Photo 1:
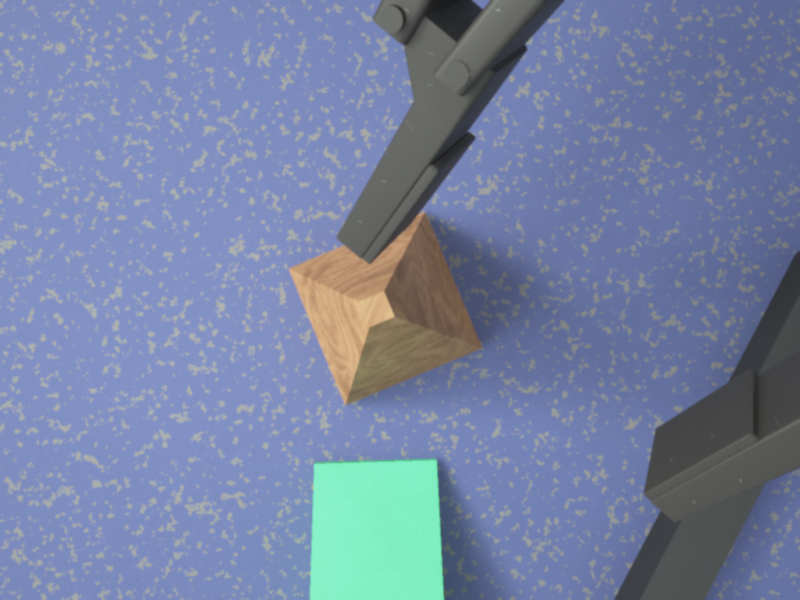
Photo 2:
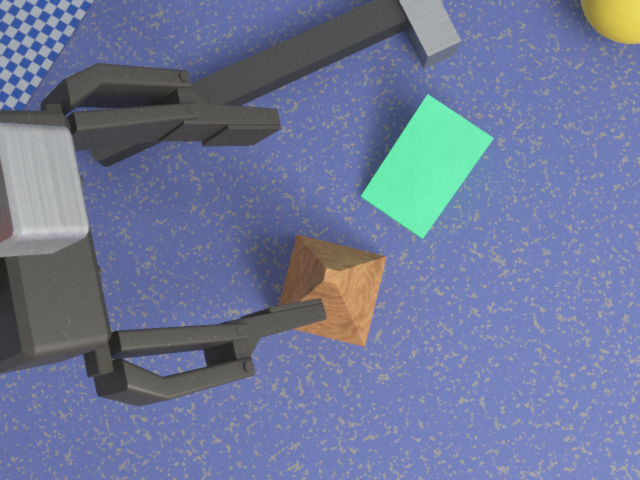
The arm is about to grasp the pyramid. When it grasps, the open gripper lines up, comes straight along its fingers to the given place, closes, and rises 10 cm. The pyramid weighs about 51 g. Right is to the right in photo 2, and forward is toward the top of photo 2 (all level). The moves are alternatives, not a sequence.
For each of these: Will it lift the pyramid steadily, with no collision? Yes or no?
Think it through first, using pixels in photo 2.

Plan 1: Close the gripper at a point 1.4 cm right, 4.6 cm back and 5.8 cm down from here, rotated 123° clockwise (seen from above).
Open fingertips: (247, 296) and (389, 347)
Their height above the table: 1.2 cm
Way in: clear.
The fingers overlap it by 5.1 cm from their tips.
Width at the pads: 4.8 cm
Once gripped, the pads press on it about 15° from head-on.
Weight: about 51 g
Center of mass: (330, 286)
The pads can hold that.
Answer: Yes

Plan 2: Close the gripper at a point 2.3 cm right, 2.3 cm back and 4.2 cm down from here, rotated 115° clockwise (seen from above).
Open fingertips: (258, 260) and (410, 292)
Their height above the table: 2.9 cm
Way in: clear.
The fingers overlap it by 2.0 cm from their tips.
Width at the pads: 4.0 cm
Once gripped, the pads press on it about 15° from head-on.
Weight: about 51 g
Center of mass: (330, 286)
The pads can hold that.
Answer: Yes

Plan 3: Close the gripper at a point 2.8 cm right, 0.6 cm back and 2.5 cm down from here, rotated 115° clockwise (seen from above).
Open fingertips: (267, 222) and (425, 255)
Their height above the table: 4.5 cm
Way in: clear.
Between the pads: nothing. They close 0.4 cm short of it.
Answer: No

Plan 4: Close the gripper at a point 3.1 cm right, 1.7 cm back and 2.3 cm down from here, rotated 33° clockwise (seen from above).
Open fingertips: (325, 337) and (378, 184)
Their height above the table: 4.7 cm
Way in: clear.
The fingers overlap it by 2.7 cm from their tips.
Width at the pads: 3.0 cm
Once gripped, the pads press on it about 15° from head-on.
Weight: about 51 g
Center of mass: (330, 286)
The pads can hold that.
Answer: Yes

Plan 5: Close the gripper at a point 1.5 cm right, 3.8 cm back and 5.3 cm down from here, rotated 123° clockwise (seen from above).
Open fingertips: (248, 280) and (392, 332)
Their height above the table: 1.8 cm
Way in: clear.
The fingers overlap it by 4.1 cm from their tips.
Width at the pads: 4.6 cm
Once gripped, the pads press on it about 15° from head-on.
Weight: about 51 g
Center of mass: (330, 286)
The pads can hold that.
Answer: Yes
